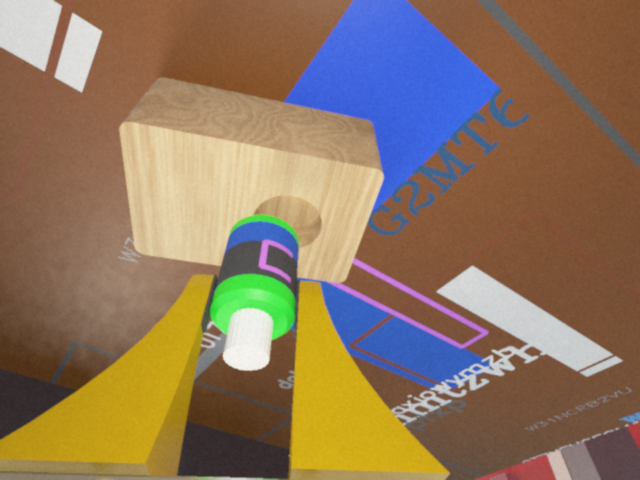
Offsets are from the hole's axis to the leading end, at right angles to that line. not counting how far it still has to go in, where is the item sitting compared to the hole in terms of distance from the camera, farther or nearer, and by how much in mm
nearer, 5.1 mm
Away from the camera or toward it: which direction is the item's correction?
Away from the camera.
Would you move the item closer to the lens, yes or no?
No
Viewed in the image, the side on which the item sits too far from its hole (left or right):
Left
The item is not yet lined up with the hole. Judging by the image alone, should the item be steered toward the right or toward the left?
Toward the right
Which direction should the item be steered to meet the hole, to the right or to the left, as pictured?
It should be steered to the right.
